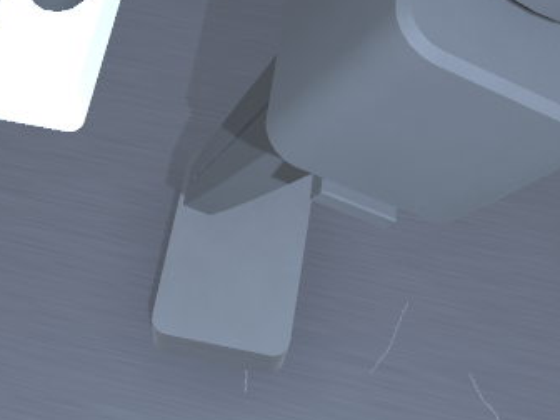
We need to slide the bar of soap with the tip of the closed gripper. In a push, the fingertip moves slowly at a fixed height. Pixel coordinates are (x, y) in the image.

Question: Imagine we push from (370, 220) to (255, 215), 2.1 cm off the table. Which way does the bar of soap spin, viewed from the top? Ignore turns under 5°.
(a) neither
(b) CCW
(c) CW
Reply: b
